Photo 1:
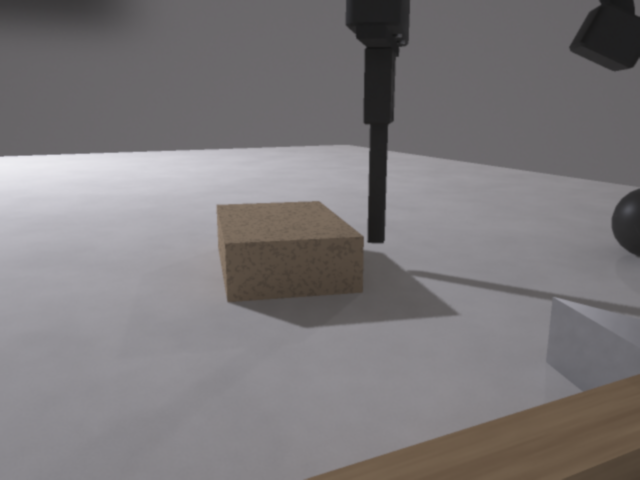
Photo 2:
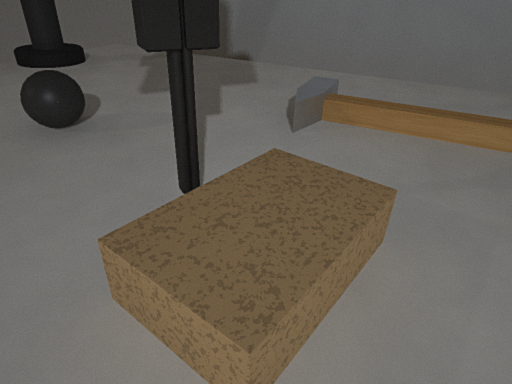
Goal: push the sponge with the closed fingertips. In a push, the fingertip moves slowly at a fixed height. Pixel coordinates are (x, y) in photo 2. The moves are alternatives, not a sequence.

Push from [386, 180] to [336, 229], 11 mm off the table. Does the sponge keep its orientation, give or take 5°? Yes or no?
No

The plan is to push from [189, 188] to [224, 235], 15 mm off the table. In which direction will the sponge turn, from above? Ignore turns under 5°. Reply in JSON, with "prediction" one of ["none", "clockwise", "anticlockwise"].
{"prediction": "anticlockwise"}

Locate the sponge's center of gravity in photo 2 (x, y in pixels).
[265, 240]

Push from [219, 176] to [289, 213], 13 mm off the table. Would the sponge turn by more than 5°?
Yes.

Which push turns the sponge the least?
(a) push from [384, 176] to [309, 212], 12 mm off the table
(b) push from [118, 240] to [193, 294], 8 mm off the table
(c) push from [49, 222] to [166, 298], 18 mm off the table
(a)
